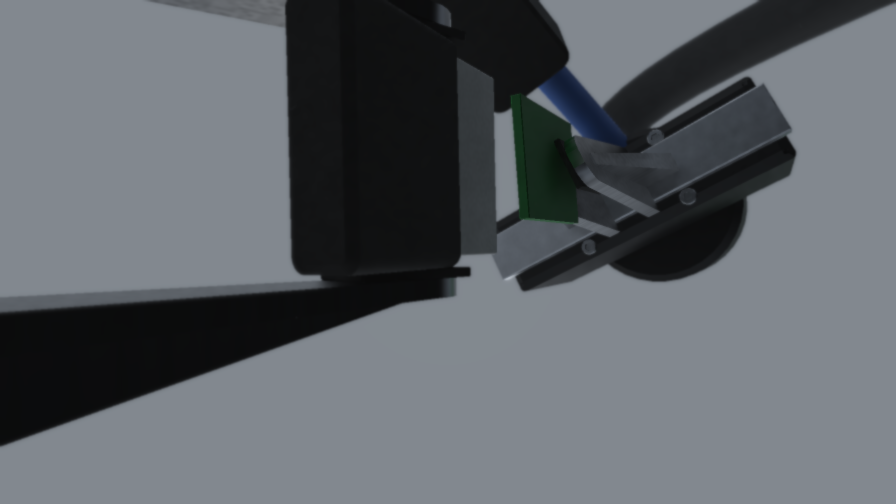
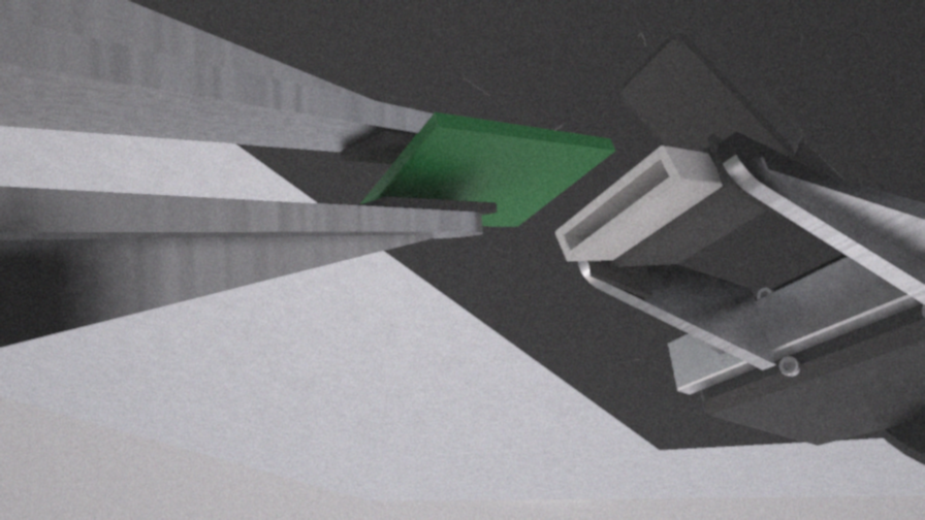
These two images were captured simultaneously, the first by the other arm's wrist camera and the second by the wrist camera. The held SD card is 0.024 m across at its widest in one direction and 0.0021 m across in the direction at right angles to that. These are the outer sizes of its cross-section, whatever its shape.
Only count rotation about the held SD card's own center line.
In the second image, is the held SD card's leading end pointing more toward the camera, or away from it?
Away

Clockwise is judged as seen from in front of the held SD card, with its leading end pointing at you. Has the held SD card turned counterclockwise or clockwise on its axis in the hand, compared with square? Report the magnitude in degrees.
22° clockwise

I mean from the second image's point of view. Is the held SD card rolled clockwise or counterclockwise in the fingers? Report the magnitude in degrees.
22° counterclockwise

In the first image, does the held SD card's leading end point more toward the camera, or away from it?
Toward

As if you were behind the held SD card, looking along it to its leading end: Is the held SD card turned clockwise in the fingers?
No
